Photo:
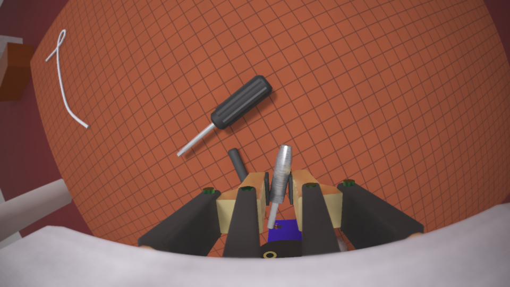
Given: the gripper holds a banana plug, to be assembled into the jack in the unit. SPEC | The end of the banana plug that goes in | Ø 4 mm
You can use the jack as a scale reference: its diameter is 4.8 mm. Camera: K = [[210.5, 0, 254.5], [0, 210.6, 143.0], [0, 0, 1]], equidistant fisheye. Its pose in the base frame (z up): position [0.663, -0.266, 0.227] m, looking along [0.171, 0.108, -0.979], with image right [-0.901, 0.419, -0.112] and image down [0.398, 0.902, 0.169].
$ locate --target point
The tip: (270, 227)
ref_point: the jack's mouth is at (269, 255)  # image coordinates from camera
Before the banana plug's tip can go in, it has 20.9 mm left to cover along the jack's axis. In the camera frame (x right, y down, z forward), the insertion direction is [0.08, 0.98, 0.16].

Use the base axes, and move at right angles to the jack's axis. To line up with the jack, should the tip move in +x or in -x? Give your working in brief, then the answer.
Move right ≈ -1.1 mm, along [-0.93, 0.34, -0.09]
Move away from the camera ≈ -0.1 mm, along [0.08, -0.03, -1.00]
x: -1.1 × -0.93 + -0.1 × 0.08 = 1.0 mm
=> +x
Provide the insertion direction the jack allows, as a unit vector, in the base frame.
[0.35, 0.94, 0.00]
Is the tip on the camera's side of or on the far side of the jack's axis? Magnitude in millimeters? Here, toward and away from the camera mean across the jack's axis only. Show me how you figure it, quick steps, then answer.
Tip at (270, 227), jack at (269, 255)
Gap along the axis ≈ 20.9 mm
Pushed straight in, it lands at (271, 255)
Its miss has a component of 0.1 px away from the camera
Scale that way ≈ 1.0 px/mm
Offset = 0.1 / 1.0 = 0.1 mm
=> far side, 0.1 mm
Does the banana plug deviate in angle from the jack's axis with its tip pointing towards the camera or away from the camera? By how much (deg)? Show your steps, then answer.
Tip at (270, 227)
30 mm back along its center line: (280, 179)
If it were straight, that would be at (266, 178)
The difference has a component of 0.3 px towards the camera
At about 0.64 px/mm, that's 0.3 / 0.64 = 0.5 mm
Its tail end leans asin(0.5 / 30) = 1° that way, so its tip points away from the camera
=> away, 1°
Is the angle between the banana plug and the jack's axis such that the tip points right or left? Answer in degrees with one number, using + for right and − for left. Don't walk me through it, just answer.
-13
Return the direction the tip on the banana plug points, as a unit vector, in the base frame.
[0.55, 0.83, 0.00]
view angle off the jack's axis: 50°
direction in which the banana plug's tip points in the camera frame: [-0.15, 0.97, 0.18]
